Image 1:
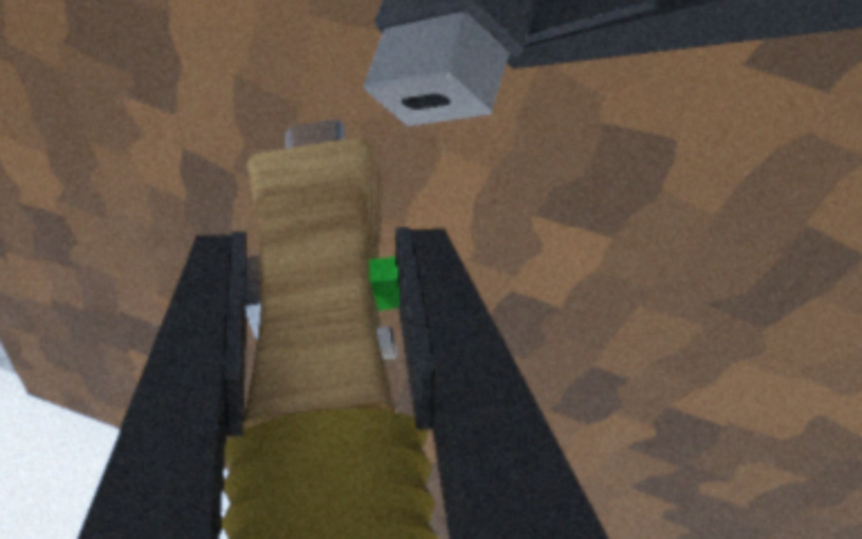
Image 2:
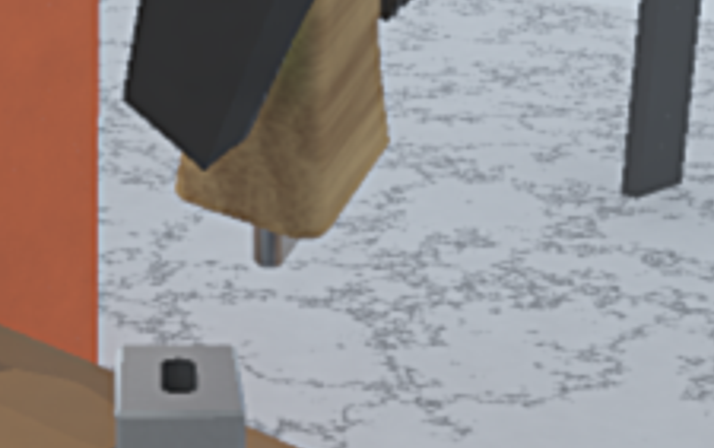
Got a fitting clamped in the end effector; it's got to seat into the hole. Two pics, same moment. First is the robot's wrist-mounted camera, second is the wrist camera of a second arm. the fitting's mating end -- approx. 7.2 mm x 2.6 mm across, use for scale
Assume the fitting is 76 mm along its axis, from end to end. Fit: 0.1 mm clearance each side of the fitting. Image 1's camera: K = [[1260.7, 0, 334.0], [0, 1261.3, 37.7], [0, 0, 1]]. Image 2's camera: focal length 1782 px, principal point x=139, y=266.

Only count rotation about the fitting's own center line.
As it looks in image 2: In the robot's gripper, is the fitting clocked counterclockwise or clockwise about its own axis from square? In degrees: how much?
Counterclockwise, 11°
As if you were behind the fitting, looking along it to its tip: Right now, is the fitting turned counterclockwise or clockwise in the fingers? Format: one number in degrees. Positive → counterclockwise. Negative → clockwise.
11
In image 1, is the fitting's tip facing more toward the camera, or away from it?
Away
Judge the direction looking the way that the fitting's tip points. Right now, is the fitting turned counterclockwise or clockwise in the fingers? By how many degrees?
Counterclockwise, 11°
